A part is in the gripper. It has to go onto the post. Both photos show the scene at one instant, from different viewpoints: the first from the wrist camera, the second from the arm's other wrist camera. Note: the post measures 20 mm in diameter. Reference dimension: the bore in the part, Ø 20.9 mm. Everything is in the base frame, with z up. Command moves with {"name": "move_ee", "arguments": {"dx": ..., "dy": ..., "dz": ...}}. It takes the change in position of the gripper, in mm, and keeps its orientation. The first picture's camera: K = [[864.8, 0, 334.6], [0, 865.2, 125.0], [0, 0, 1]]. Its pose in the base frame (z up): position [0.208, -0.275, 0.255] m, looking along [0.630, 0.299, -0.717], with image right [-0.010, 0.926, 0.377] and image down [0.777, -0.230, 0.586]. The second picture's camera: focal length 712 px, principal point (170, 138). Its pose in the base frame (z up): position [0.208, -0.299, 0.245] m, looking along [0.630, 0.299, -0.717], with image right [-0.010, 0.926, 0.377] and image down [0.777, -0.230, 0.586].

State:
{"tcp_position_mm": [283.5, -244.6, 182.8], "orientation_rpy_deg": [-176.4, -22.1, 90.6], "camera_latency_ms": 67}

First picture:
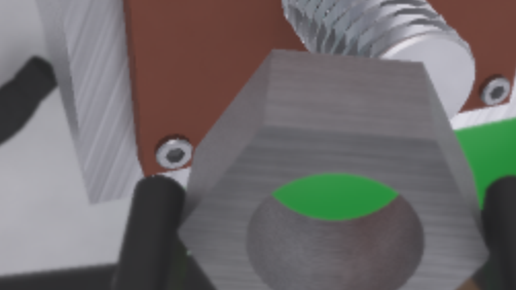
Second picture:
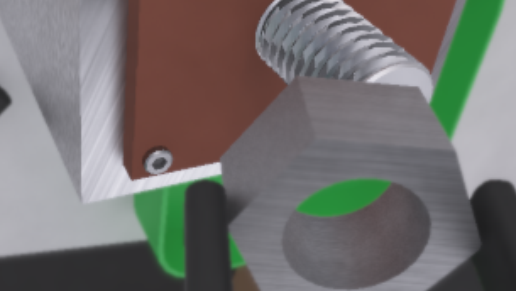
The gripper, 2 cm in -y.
{"name": "move_ee", "arguments": {"dx": 0.0, "dy": -20.0, "dz": 0.0}}
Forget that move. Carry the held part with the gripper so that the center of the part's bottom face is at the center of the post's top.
{"name": "move_ee", "arguments": {"dx": -0.7, "dy": 16.5, "dz": -8.4}}
